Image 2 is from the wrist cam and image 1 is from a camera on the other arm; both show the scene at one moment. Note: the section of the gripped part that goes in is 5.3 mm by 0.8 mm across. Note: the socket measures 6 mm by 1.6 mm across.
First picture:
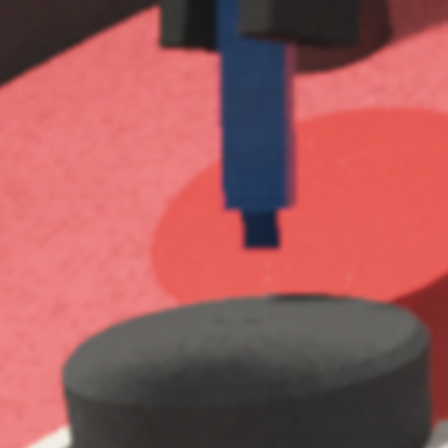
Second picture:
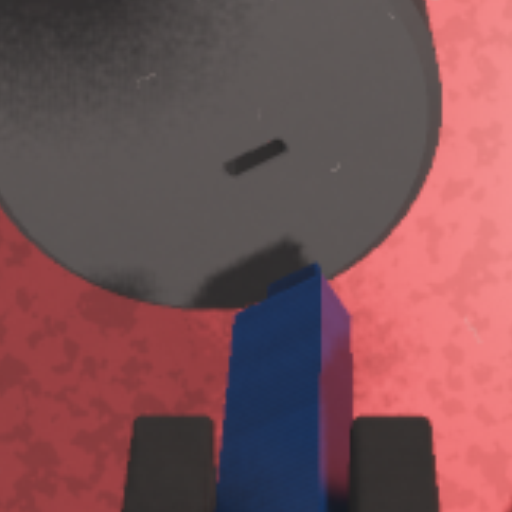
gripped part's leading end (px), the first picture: [261, 251]
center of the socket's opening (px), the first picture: [240, 319]
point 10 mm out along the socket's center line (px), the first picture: [233, 238]
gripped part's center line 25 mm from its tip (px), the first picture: [257, 54]
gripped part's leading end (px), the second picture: [294, 276]
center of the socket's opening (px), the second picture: [255, 159]
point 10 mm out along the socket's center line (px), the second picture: [251, 220]
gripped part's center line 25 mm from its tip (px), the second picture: [285, 484]
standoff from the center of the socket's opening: 6.8 mm
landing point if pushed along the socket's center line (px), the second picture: [294, 233]
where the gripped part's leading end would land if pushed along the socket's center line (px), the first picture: [265, 302]
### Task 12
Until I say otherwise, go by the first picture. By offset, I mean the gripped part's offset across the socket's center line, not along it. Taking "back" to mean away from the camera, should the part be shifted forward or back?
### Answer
forward
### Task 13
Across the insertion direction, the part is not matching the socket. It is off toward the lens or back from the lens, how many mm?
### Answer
Back from the lens, 8.1 mm.
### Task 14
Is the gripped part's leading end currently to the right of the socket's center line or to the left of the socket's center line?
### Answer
right
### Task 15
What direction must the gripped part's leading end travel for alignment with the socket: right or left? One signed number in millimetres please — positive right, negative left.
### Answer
-3.3
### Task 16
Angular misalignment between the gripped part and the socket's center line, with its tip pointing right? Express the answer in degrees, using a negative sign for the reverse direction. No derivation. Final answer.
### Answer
-1.5
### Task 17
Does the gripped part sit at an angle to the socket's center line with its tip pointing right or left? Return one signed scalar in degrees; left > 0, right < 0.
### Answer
1.5
